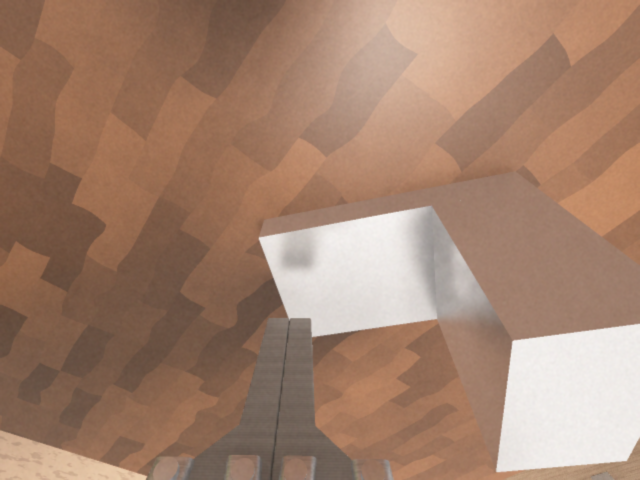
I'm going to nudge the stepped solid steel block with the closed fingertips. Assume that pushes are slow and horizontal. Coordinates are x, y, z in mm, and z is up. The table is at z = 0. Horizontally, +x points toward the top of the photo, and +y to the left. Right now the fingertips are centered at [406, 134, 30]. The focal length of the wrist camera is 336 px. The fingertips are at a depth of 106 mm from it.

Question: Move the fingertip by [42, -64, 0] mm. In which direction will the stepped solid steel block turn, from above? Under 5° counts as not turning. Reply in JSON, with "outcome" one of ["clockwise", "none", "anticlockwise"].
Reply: {"outcome": "clockwise"}
